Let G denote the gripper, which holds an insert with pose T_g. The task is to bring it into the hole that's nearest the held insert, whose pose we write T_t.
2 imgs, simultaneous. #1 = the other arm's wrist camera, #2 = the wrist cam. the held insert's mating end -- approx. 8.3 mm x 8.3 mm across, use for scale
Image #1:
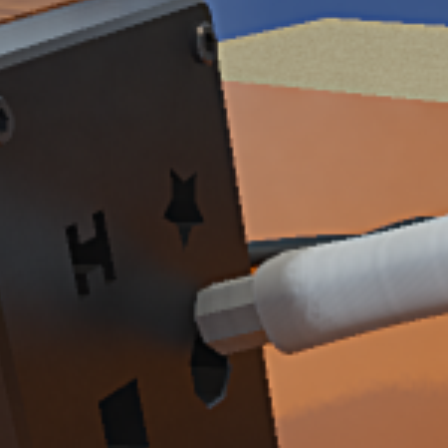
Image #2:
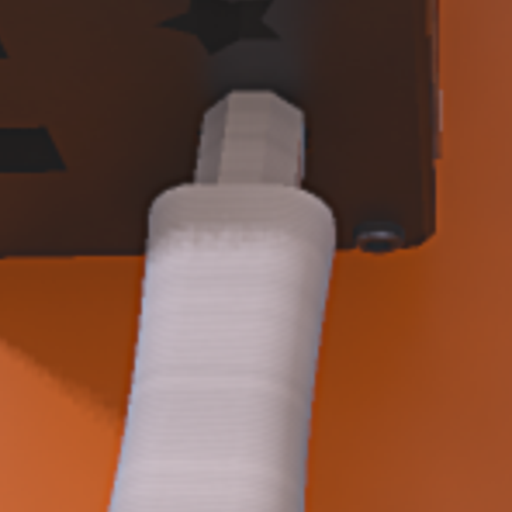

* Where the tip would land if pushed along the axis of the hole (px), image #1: (206, 320)
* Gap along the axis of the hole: 0.12 cm
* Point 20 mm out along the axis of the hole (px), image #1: (354, 371)
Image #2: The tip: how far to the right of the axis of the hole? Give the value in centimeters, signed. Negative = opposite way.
0.02
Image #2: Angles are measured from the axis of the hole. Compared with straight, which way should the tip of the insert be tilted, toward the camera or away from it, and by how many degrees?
Toward the camera, 14°
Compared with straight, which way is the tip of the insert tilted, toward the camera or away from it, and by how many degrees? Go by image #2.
Away from the camera, 14°
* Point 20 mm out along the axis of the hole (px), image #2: (247, 357)
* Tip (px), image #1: (215, 320)
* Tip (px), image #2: (255, 124)
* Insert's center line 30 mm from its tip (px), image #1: (416, 271)
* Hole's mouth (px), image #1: (211, 365)
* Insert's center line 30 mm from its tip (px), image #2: (218, 426)
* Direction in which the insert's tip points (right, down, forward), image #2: [0.12, -0.83, 0.54]
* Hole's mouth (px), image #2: (253, 142)
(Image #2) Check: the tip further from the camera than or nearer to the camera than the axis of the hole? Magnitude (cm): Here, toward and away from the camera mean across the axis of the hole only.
Nearer, 0.58 cm
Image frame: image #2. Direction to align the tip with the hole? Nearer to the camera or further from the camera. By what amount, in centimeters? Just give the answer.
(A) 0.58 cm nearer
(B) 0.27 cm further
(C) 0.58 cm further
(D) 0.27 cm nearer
C
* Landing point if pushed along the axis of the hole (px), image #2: (256, 111)
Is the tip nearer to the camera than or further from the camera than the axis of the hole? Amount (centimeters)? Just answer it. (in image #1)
Nearer, 0.10 cm
